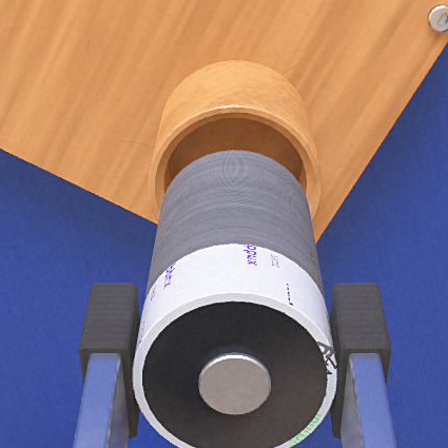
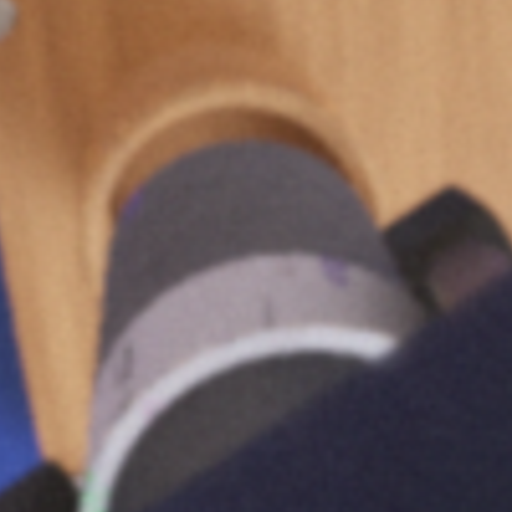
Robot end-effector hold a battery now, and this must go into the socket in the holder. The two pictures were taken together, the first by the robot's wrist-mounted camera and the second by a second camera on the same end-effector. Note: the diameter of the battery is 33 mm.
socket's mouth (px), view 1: (235, 189)
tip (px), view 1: (235, 219)
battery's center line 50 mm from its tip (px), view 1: (234, 344)
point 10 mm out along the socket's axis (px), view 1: (235, 206)
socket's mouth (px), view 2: (234, 236)
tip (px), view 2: (243, 274)
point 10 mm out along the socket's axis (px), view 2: (239, 259)
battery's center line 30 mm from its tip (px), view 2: (266, 373)
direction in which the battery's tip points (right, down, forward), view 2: [-0.10, -0.45, 0.88]
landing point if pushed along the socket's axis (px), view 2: (234, 235)
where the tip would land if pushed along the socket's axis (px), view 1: (235, 189)

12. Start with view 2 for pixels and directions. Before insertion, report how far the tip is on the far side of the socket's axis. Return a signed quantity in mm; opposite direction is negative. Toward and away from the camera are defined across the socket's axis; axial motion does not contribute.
-0.1
